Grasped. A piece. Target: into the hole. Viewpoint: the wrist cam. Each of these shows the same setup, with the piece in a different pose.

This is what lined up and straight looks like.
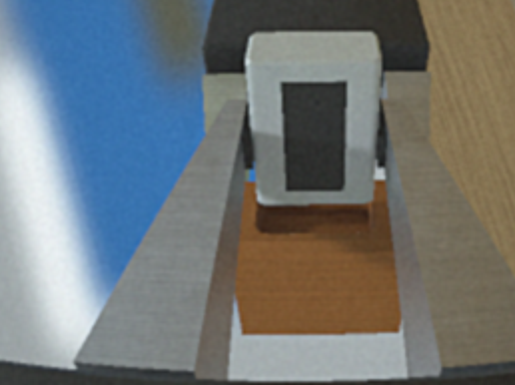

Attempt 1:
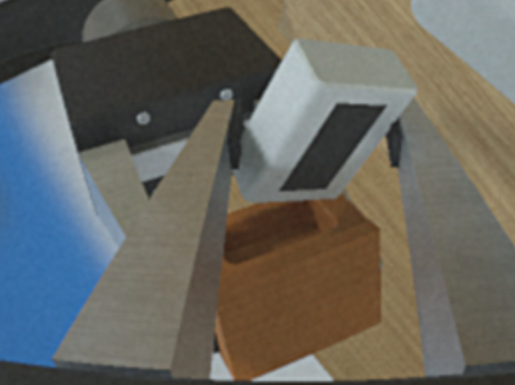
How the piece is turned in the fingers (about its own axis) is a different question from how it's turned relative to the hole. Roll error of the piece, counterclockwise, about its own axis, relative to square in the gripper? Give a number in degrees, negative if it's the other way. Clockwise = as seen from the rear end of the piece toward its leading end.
24
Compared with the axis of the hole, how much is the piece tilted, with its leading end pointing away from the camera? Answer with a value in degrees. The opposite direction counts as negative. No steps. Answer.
18
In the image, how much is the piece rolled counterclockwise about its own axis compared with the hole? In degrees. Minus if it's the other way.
-1
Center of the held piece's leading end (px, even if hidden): [284, 179]
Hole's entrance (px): [272, 227]
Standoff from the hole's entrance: 11.2 mm

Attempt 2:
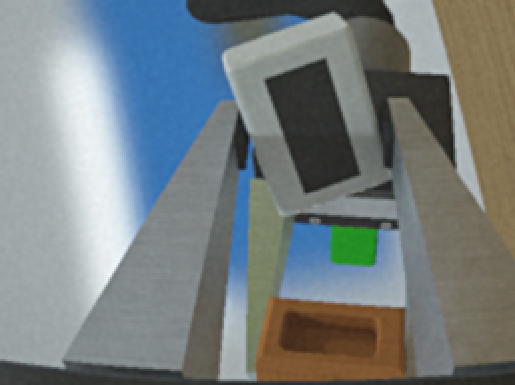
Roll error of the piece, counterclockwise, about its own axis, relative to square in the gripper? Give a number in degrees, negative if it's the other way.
12
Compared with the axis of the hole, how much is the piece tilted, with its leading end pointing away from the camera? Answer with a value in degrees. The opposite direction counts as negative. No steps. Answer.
-7
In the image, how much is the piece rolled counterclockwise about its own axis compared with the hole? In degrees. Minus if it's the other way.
20
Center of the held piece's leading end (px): [331, 185]
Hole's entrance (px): [330, 333]
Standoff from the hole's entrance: 63.6 mm
